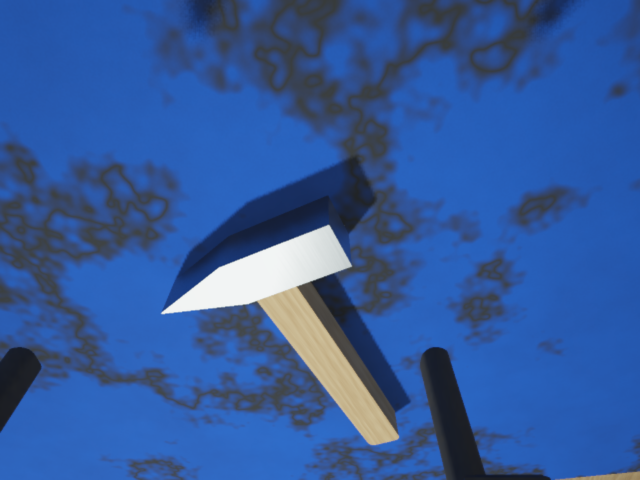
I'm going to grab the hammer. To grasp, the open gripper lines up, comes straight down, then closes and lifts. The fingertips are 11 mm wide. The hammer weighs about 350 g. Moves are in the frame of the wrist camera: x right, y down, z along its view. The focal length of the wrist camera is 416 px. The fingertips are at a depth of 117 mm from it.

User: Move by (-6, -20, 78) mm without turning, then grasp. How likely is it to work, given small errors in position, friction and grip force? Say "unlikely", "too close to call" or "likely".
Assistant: likely

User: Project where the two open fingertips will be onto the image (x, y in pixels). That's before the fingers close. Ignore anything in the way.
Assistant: (139, 267) and (368, 267)
